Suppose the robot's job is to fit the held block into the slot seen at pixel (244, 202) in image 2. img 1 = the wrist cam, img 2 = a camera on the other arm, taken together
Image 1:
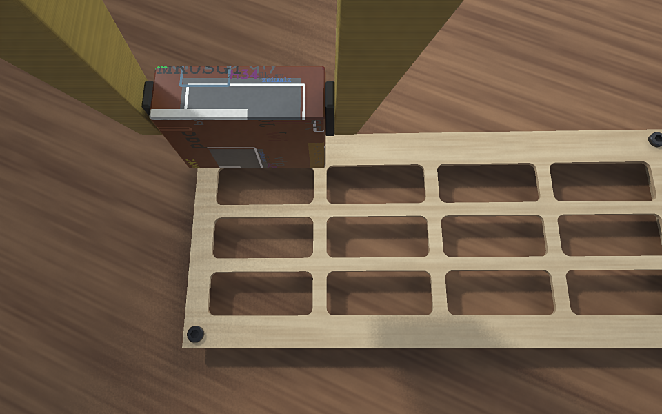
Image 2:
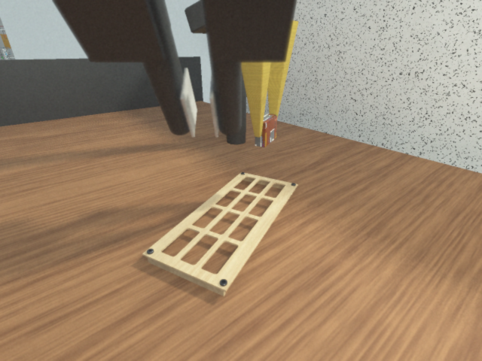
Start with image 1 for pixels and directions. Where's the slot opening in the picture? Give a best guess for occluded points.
[377, 236]
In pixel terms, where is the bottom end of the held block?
[257, 146]
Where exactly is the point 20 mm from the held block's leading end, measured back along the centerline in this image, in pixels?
[246, 114]
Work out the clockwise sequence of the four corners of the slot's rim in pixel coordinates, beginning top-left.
[326, 216], [427, 215], [429, 257], [326, 257]
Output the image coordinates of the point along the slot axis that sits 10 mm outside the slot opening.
[379, 231]
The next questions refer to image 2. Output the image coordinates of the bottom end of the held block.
[265, 141]
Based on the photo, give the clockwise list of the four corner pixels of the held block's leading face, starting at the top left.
[255, 145], [266, 136], [275, 137], [264, 147]
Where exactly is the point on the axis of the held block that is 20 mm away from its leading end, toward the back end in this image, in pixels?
[266, 126]
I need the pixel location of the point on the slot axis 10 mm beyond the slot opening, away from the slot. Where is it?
[244, 195]
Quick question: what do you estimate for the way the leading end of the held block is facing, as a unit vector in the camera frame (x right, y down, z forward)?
[0.02, 0.88, 0.48]
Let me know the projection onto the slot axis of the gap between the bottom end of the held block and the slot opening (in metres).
0.0742
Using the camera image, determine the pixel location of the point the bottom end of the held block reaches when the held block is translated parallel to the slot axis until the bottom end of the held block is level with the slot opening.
[263, 190]
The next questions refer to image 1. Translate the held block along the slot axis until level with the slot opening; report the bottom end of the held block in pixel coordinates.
[287, 212]
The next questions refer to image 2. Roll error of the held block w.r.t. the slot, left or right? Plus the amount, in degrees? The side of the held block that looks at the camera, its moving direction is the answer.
0°
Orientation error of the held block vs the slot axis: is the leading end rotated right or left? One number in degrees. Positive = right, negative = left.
1
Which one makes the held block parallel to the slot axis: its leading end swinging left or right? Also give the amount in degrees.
1° left
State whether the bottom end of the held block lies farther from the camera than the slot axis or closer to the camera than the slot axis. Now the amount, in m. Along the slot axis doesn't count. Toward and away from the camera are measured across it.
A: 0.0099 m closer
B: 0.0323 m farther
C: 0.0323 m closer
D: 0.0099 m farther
B
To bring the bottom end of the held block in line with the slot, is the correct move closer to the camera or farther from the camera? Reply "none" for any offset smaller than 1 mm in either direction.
closer
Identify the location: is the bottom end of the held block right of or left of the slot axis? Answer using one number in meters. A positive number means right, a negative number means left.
0.0265
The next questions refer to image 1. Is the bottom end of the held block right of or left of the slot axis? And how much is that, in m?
0.0402 m left
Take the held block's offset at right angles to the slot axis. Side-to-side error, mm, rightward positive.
-40.2 mm
